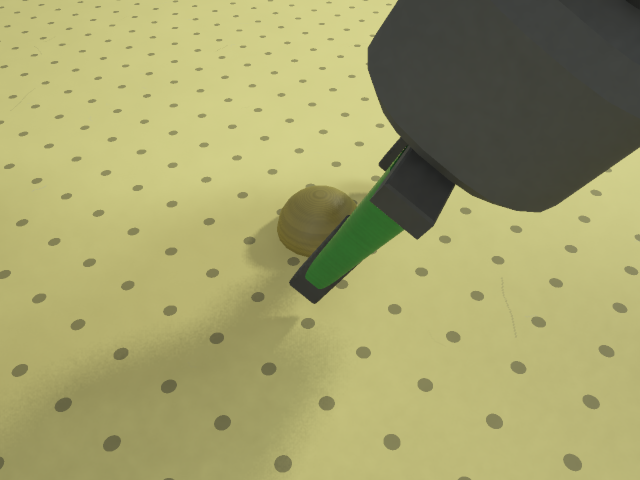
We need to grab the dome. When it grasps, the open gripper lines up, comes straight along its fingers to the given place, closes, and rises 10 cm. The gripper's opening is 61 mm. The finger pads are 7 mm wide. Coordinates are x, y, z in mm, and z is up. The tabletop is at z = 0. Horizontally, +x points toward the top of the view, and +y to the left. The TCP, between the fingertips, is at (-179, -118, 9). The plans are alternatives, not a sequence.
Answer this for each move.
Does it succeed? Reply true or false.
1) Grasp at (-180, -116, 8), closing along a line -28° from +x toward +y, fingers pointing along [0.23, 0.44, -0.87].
false
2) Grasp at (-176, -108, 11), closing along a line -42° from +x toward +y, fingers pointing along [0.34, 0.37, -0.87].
false
